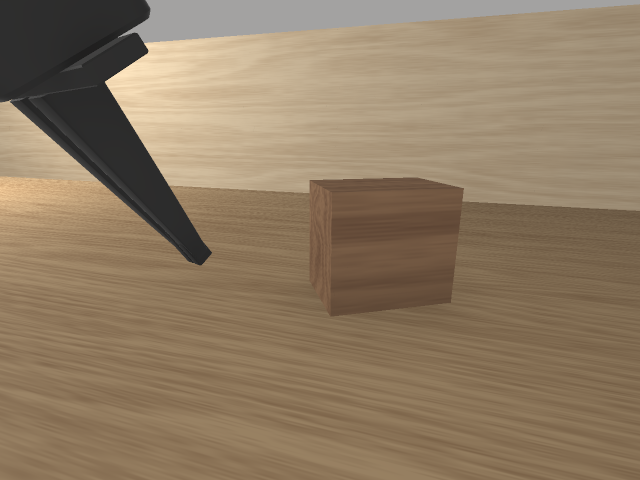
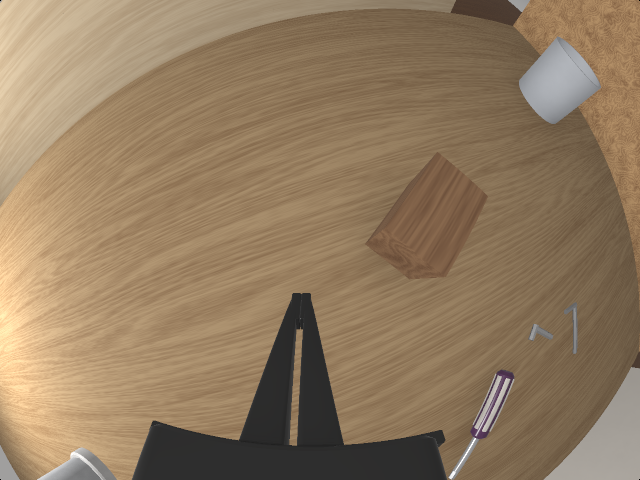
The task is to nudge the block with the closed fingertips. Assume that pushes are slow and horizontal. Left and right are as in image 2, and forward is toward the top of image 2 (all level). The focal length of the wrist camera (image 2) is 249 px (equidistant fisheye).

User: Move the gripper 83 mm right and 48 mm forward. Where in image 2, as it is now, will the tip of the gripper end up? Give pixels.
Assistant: (415, 230)

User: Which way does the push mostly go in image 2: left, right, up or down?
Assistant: right

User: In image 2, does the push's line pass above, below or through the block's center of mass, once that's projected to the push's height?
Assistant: Through it

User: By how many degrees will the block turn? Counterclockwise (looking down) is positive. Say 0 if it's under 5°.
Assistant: 0
